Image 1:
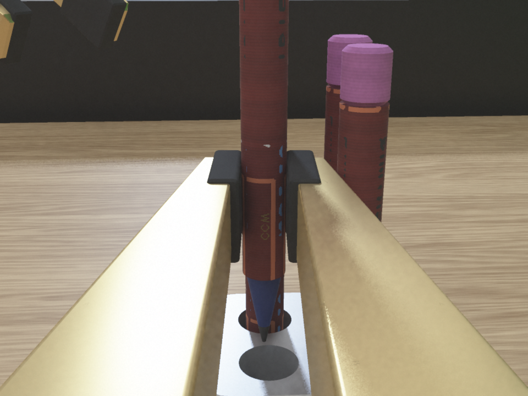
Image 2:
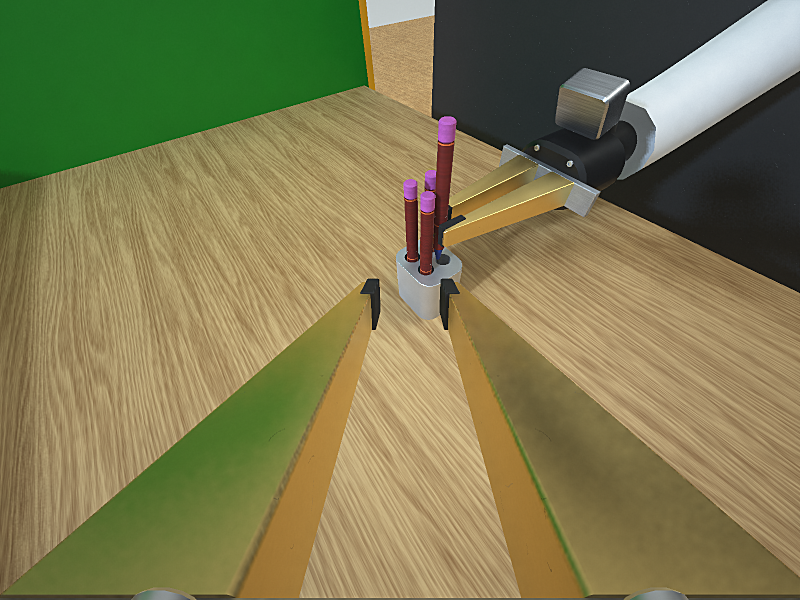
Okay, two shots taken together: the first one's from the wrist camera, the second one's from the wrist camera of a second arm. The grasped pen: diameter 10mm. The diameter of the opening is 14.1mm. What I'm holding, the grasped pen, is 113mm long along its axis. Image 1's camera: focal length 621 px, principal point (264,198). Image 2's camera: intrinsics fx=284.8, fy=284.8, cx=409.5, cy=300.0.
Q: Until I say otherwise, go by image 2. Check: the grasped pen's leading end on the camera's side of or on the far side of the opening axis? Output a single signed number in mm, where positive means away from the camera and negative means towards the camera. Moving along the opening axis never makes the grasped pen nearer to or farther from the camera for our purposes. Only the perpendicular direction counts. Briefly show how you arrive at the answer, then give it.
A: Image 2: leading end at (437,262), opening at (442,259)
Image 1: leading end at (264,340), opening at (268,362)
Let g be the gap along the axis, d the offset away from image 2's camera, and s the offset to the right in image 2
s ≈ -4.4 mm
In image 2 it looks -2.8 mm out along the axis: 0.71 g + 0.71 d + 0.01 s = -2.8
In image 1 it looks 5.0 mm out along the axis: 0.82 g - 0.37 d - 0.43 s = 5.0
Solving: g = 1.4 mm, d = -5.3 mm
=> -5.3
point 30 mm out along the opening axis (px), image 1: (269,244)
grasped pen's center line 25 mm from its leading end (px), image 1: (264,247)
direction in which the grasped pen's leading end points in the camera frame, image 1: [0.00, 0.94, 0.34]
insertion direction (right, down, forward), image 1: [0.00, 0.94, 0.34]
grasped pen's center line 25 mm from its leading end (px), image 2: (439,240)
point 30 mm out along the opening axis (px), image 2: (445,232)
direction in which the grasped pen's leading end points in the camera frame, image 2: [0.03, 0.60, 0.80]
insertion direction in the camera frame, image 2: [0.03, 0.60, 0.80]
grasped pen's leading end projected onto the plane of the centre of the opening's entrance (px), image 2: (437,263)
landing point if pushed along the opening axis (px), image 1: (264,345)
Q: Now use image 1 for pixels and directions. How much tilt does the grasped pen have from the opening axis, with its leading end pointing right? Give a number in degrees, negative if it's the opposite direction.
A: 0
